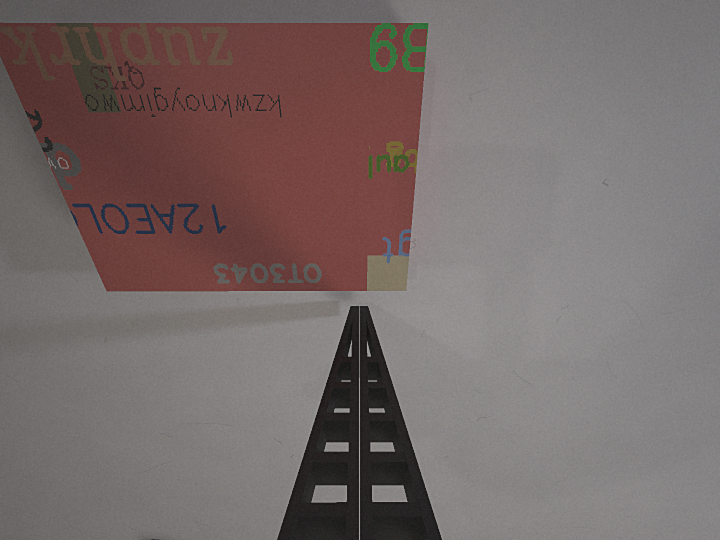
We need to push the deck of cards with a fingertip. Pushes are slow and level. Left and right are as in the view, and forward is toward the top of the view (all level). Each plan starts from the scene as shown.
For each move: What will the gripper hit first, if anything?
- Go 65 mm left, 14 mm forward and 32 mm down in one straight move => The table
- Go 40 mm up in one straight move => Nothing
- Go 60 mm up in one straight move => Nothing
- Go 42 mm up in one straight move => Nothing
